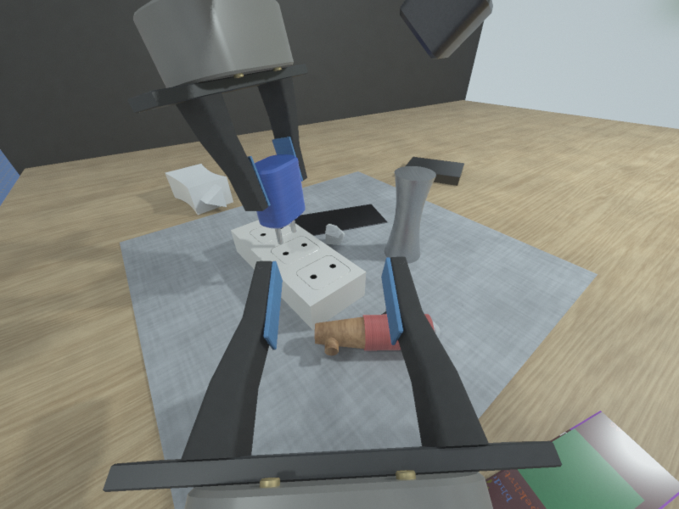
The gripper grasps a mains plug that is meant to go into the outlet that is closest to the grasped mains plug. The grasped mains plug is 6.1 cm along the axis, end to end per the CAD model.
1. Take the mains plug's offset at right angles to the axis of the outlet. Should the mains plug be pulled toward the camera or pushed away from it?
pushed

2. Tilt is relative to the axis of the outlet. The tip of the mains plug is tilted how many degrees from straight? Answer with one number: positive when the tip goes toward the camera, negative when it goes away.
+2°

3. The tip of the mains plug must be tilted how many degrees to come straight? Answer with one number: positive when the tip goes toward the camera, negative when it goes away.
-2°

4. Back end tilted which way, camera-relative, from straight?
Away from the camera.

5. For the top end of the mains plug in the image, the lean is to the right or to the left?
left

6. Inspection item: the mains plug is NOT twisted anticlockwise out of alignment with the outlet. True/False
False

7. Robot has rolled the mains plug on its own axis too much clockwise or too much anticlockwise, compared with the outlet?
anticlockwise

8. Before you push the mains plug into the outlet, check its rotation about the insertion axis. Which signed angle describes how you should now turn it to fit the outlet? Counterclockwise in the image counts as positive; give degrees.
-23°

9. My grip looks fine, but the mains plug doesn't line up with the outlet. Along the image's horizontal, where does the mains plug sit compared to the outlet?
To the left of it.

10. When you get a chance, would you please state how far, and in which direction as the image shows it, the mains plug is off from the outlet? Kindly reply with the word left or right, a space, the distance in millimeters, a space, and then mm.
left 4.7 mm

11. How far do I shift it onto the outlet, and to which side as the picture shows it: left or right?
4.7 mm to the right
